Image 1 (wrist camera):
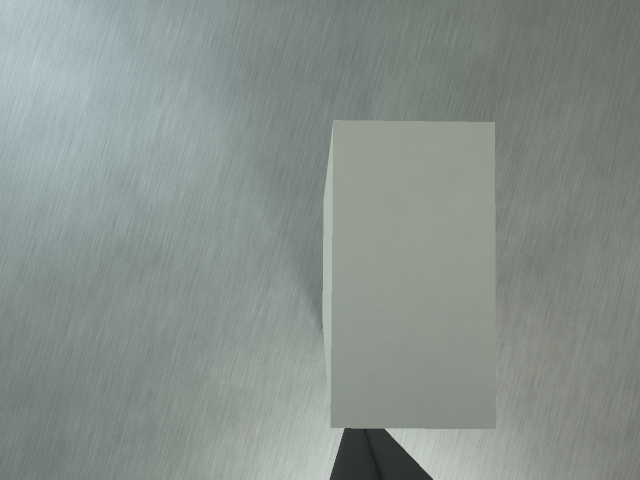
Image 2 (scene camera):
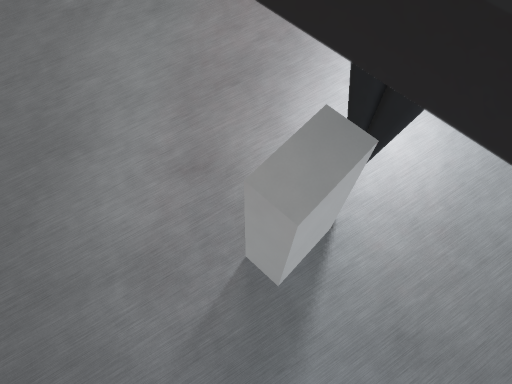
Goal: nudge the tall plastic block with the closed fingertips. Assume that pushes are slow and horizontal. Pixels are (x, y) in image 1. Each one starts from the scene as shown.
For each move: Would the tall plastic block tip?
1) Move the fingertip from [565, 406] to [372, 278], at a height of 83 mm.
Yes.
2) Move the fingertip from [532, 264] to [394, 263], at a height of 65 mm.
Yes.
